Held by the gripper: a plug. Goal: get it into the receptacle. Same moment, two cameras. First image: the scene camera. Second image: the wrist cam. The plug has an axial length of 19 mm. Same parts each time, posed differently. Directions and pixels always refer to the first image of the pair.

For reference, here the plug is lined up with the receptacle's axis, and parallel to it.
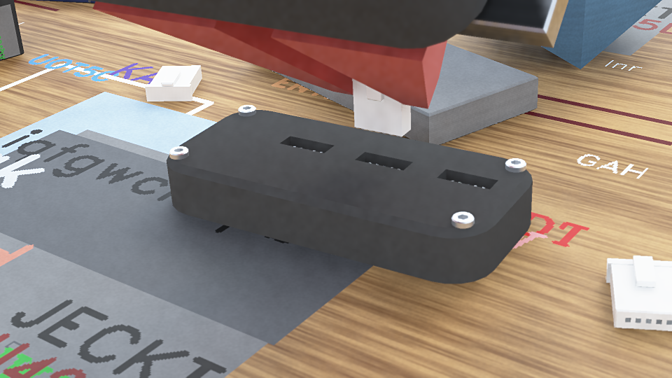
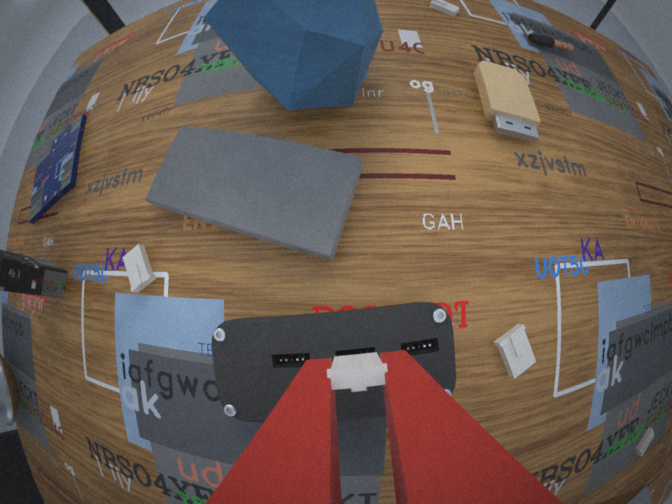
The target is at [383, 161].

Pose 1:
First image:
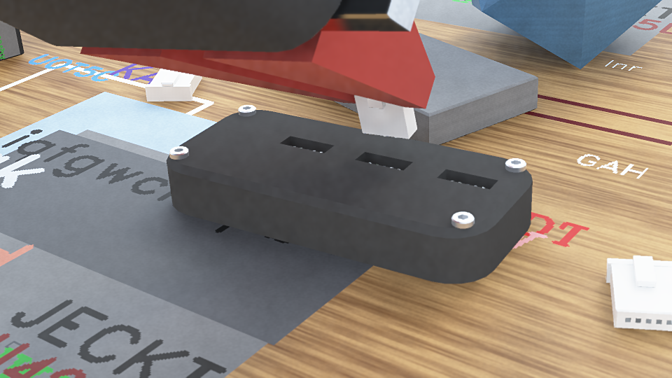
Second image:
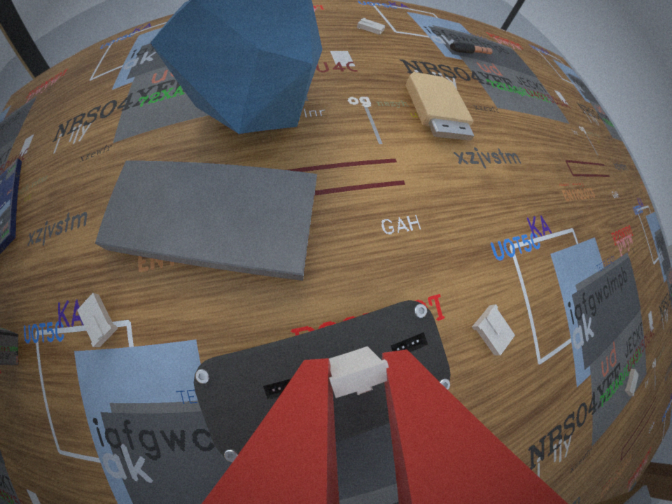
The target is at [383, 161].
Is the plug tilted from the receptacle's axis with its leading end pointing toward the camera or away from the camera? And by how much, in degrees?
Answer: Away, 6°
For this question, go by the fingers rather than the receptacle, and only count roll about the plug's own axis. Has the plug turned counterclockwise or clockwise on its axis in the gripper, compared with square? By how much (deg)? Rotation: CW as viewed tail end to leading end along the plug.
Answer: Counterclockwise, 11°
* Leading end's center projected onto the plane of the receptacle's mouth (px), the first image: [390, 154]

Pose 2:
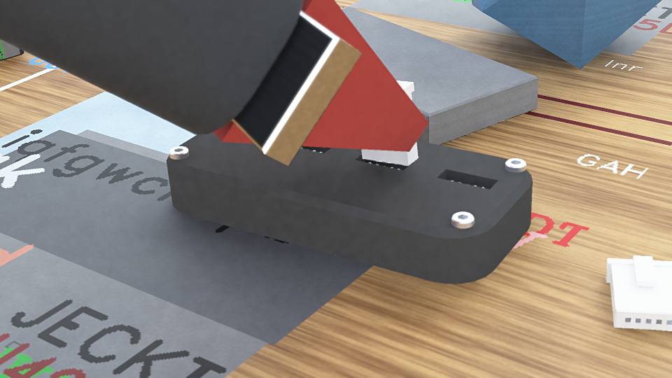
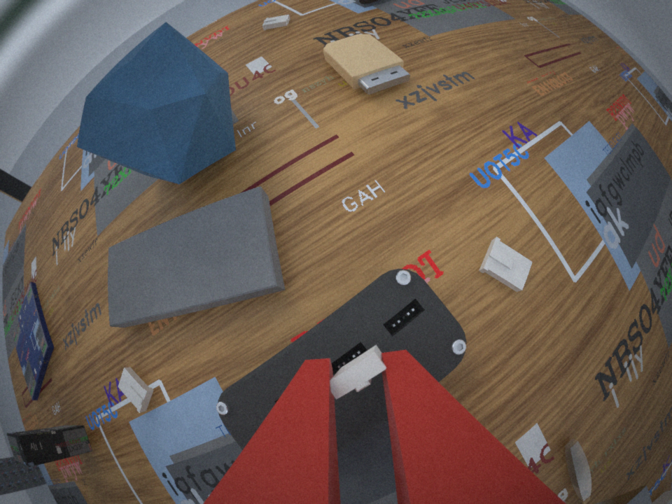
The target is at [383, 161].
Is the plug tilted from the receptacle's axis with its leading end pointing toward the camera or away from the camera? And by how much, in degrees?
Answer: Toward, 2°
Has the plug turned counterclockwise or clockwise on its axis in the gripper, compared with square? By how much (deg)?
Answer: Counterclockwise, 29°
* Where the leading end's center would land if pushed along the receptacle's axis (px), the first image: [390, 168]

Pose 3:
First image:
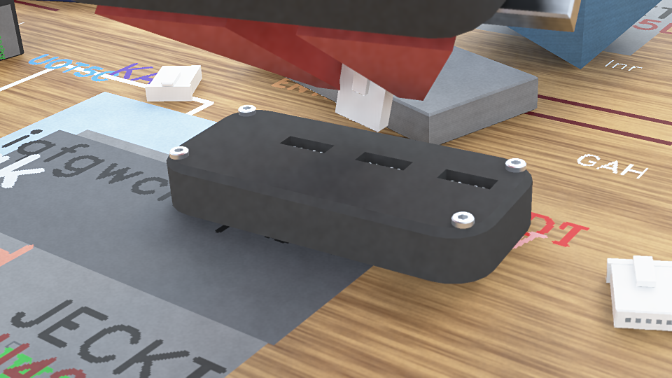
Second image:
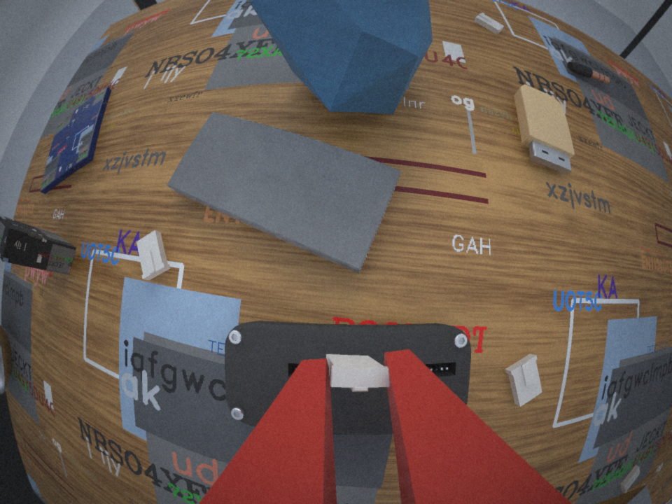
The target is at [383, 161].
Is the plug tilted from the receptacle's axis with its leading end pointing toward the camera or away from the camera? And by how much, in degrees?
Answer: Away, 6°
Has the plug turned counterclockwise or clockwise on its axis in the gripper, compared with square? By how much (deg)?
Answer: Clockwise, 10°
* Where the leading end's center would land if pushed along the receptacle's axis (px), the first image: [362, 145]
